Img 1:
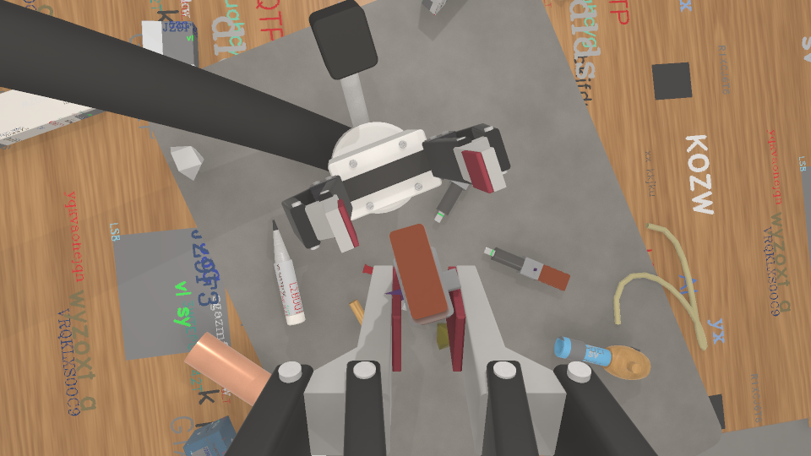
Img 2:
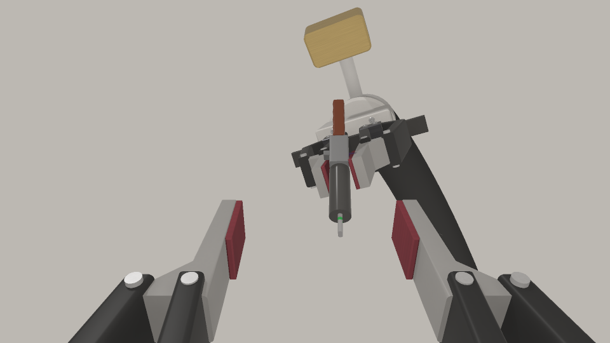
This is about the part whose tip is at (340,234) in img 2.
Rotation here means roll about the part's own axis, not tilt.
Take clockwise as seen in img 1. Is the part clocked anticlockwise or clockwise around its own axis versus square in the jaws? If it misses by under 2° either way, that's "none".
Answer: anticlockwise

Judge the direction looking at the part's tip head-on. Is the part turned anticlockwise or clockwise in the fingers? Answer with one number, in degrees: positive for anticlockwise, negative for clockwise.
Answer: -16

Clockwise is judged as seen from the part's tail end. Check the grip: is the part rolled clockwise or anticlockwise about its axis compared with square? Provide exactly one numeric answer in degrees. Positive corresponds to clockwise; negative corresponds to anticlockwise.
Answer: -16

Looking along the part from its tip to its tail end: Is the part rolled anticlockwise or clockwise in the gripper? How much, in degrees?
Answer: clockwise, 16°
